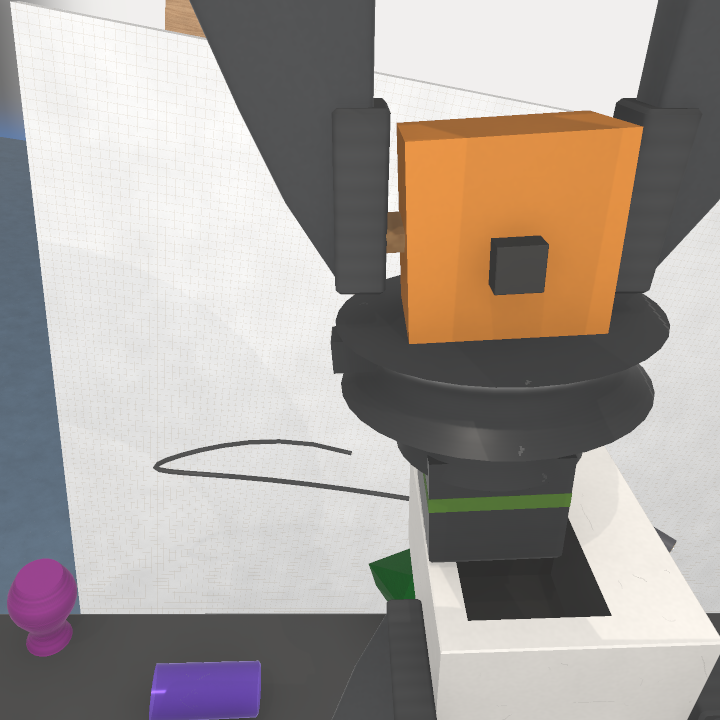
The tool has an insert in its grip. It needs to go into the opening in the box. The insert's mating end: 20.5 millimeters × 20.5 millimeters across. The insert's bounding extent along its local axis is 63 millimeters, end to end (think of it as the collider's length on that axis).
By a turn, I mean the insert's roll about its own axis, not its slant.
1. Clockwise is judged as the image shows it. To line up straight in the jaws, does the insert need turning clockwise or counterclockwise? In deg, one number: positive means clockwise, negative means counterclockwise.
-1

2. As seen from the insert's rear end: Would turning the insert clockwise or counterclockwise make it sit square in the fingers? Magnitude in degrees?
1 degree counterclockwise

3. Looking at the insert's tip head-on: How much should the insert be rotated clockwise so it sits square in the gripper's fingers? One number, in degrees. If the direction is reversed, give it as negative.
1

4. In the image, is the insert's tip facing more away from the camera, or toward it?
away

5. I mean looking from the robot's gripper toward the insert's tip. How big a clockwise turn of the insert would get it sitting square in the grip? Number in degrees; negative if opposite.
-1
